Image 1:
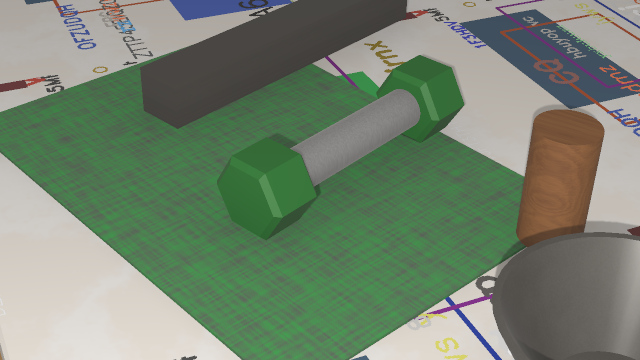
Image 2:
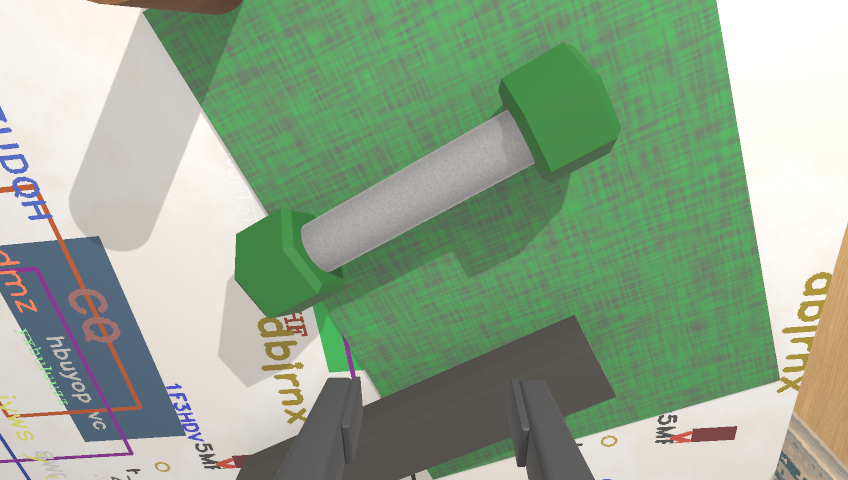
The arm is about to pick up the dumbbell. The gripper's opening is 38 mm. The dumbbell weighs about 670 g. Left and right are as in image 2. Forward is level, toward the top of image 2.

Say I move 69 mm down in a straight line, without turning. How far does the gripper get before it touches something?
All the way
